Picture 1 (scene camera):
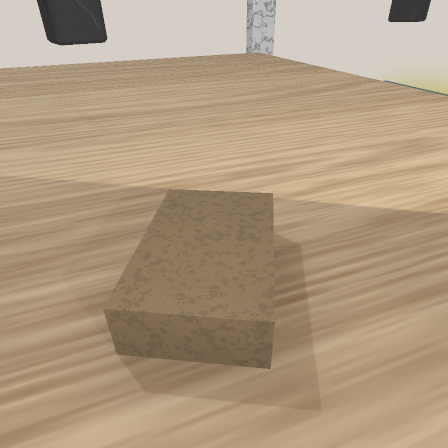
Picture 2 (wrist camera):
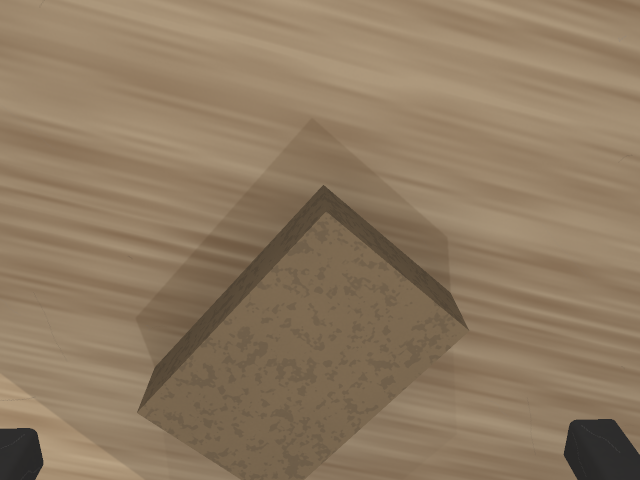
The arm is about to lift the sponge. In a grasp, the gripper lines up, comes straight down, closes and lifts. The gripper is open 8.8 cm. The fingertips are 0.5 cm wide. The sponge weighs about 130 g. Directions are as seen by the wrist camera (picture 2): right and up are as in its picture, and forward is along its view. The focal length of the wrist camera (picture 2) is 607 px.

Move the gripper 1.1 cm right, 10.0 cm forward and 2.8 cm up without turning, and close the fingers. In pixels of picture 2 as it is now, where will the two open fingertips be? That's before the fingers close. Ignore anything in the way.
(214, 258) and (478, 256)

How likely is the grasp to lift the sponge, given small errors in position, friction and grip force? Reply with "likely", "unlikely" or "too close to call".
unlikely

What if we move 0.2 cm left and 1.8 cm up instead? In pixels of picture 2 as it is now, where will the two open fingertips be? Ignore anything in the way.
(29, 340) and (553, 334)

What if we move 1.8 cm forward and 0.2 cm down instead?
(84, 424) and (528, 417)

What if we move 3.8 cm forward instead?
(117, 389) and (499, 384)
